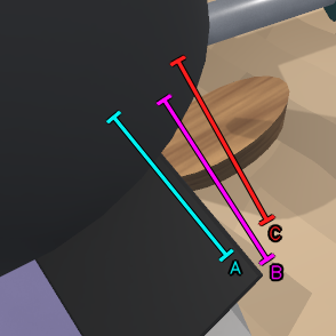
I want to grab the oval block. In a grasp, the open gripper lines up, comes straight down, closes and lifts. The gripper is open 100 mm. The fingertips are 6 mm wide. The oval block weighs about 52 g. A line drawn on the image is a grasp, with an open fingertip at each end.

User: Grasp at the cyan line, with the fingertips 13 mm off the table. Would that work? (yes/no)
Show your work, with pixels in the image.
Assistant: Open fingertips: (113, 117) and (226, 255)
Way in: clear.
The fingers overlap it by 25 mm from their tips.
They meet a corner or a slope.
That's too steep for friction to hold.
Answer: no
